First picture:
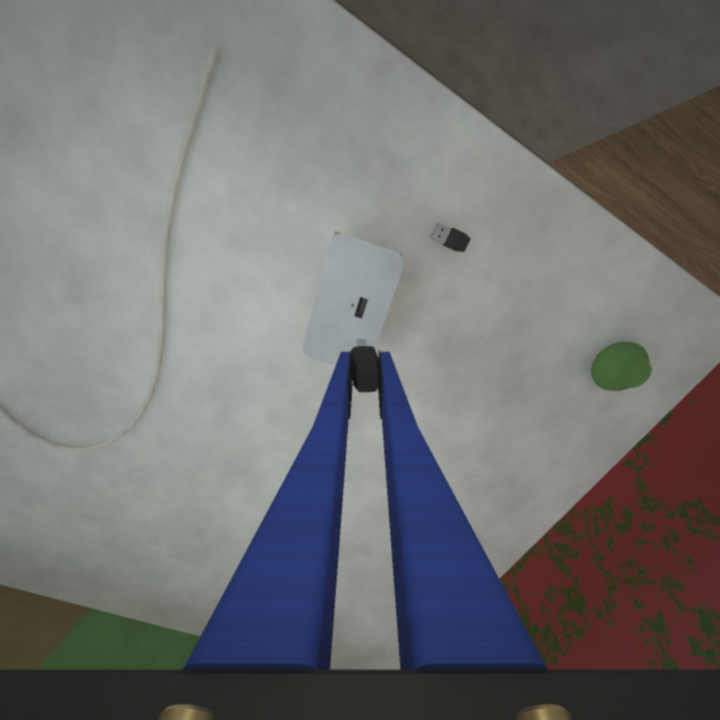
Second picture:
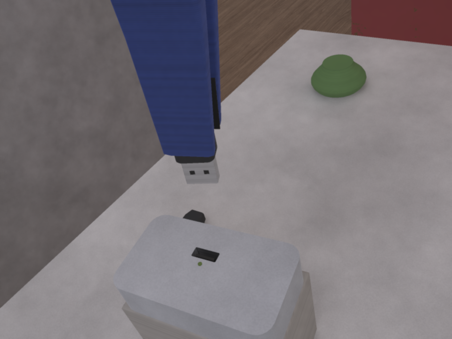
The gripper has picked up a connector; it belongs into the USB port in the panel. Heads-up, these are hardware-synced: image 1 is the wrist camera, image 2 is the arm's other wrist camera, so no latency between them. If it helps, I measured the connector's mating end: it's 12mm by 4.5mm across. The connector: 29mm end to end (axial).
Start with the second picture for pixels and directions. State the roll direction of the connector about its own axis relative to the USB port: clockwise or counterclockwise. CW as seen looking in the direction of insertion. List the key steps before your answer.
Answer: Across its tip, its midline runs from (188, 180) to (219, 179)
Matched to the USB port, that would run from (189, 177) to (217, 182)
So it's rolled about 18° counterclockwise
So: counterclockwise
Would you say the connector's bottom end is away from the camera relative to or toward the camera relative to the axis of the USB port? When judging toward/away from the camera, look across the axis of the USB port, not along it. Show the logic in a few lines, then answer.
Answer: Tip at (203, 180), USB port at (205, 254)
Gap along the axis ≈ 47.9 mm
Pushed straight in, it lands at (229, 256)
Its miss has a component of 10.0 px toward the camera
Scale that way ≈ 1.76 px/mm
Offset = 10.0 / 1.76 = 5.7 mm
So: toward
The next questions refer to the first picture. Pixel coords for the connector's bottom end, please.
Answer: (361, 350)
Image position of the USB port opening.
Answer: (361, 307)
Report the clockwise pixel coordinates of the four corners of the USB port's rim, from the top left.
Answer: (360, 296), (368, 299), (362, 318), (354, 316)
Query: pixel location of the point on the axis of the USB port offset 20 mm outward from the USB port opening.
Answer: (361, 314)
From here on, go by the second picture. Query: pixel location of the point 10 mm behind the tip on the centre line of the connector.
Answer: (198, 159)
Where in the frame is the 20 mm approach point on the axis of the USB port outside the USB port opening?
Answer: (194, 226)
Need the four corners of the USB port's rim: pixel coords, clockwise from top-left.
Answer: (196, 246), (220, 253), (215, 262), (190, 255)
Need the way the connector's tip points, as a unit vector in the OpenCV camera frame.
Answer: [0.16, 0.77, 0.62]
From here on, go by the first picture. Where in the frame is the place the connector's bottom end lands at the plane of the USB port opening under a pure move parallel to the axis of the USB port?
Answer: (359, 325)
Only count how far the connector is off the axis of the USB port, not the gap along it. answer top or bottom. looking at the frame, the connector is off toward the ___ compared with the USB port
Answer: bottom
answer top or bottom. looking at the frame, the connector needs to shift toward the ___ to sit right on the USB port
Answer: top
